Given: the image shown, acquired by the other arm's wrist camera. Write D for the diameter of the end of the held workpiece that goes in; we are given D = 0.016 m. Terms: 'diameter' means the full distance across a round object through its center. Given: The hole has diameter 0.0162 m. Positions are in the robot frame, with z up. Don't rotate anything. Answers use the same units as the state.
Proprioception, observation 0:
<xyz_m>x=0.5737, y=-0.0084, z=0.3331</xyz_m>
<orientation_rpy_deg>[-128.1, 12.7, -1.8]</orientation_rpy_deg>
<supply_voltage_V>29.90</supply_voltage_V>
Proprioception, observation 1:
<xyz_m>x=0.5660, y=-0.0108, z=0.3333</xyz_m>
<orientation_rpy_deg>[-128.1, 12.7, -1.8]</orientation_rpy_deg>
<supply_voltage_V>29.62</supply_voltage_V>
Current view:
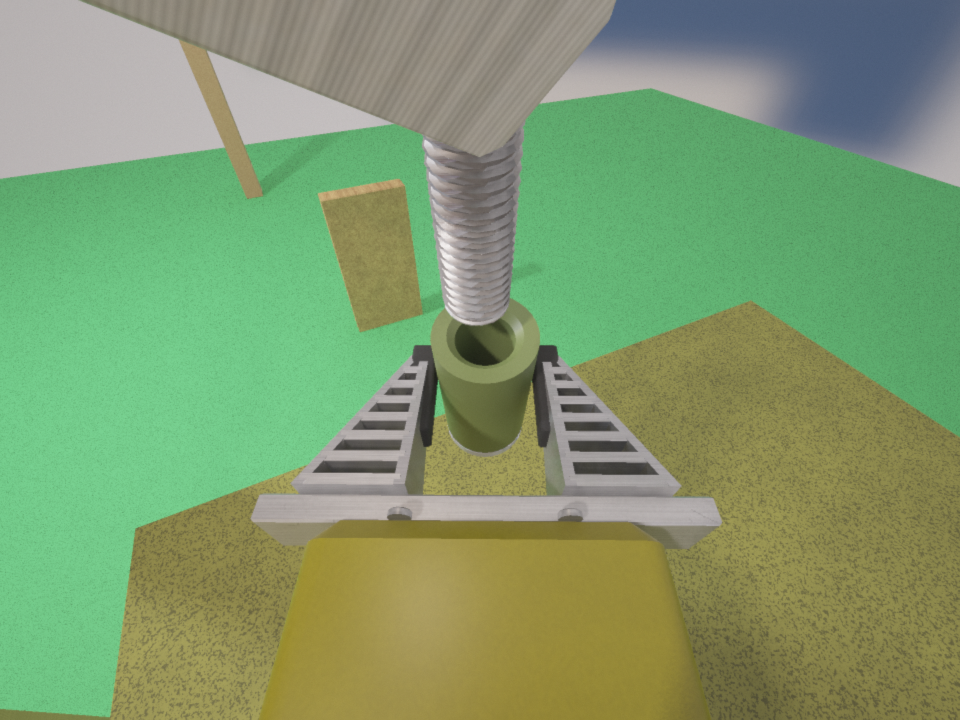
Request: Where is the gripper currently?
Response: x=0.5660, y=-0.0108, z=0.3333
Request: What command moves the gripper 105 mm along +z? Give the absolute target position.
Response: x=0.5660, y=-0.0108, z=0.4383
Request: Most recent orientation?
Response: [-128.1, 12.7, -1.8]
